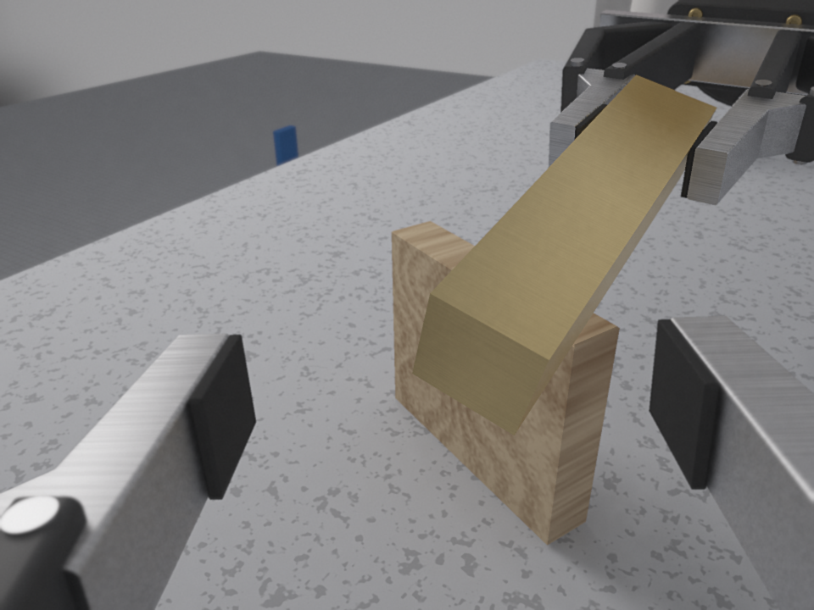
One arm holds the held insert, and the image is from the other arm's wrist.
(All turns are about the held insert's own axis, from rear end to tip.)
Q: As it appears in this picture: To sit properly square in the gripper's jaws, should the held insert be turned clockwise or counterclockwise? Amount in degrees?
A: 16° counterclockwise

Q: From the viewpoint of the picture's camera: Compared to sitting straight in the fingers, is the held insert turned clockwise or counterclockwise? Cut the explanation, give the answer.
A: Clockwise

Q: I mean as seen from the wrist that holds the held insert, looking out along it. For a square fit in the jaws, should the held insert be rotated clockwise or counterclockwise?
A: Clockwise

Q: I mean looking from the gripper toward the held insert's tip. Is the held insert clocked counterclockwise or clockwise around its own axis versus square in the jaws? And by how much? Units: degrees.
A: 16° counterclockwise
